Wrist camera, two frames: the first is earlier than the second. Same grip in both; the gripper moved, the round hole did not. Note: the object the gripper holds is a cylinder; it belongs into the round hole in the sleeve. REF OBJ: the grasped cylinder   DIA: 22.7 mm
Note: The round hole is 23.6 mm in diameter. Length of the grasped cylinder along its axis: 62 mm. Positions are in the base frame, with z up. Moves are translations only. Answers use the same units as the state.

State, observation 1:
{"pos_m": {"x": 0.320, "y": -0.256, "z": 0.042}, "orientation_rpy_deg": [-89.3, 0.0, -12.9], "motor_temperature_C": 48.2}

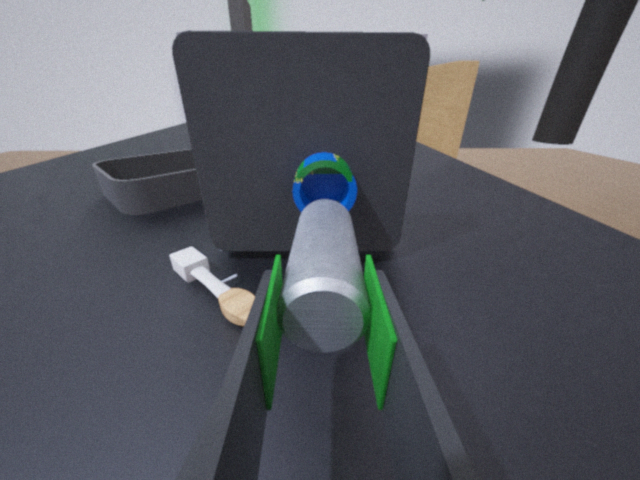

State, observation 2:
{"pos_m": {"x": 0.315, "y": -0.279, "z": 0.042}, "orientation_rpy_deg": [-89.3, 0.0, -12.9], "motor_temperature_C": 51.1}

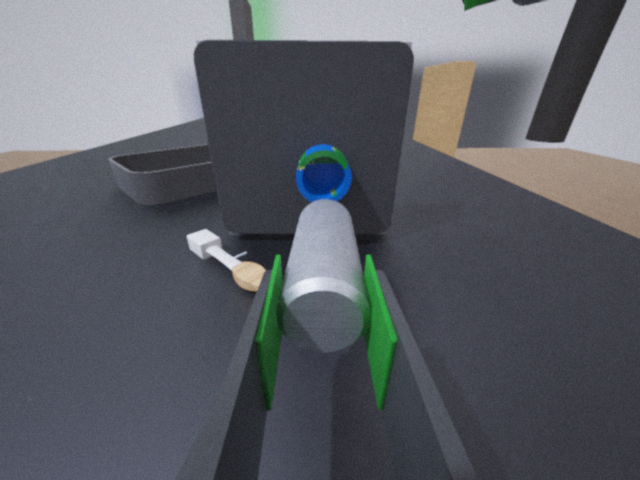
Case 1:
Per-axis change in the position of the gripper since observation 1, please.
{"x": -0.005, "y": -0.023, "z": 0.000}
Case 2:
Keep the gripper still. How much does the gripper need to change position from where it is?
{"x": 0.000, "y": 0.000, "z": 0.000}
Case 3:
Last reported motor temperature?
51.1 C
